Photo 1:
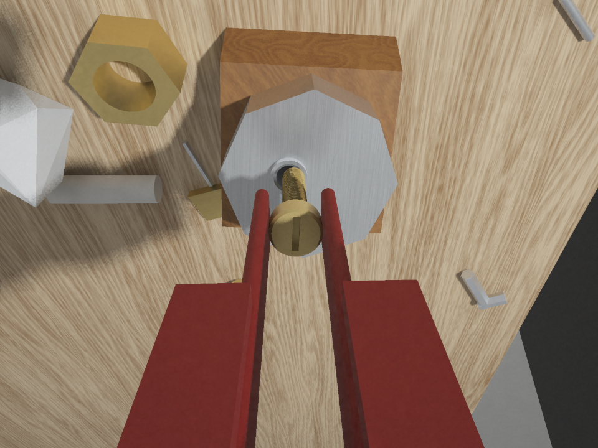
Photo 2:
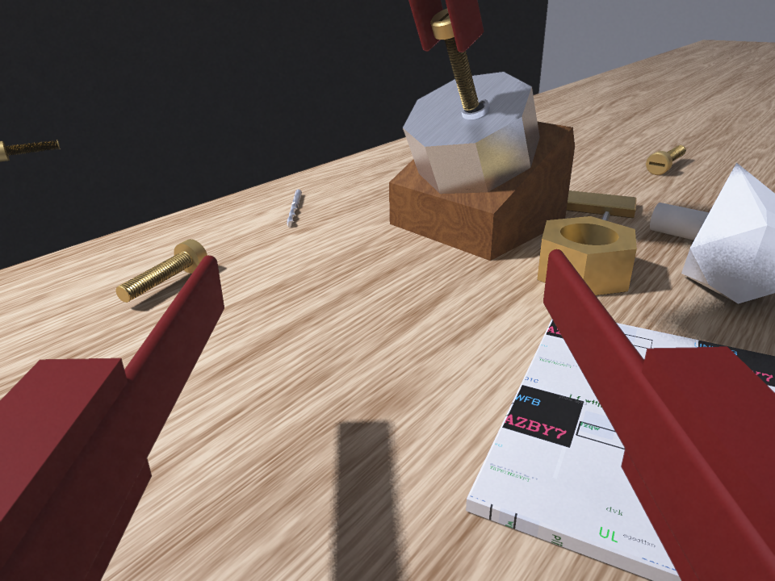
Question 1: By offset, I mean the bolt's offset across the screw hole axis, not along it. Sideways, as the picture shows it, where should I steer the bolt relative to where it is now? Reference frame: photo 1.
Further left
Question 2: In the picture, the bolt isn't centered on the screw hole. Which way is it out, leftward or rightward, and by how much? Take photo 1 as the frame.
Rightward, 1.7 mm
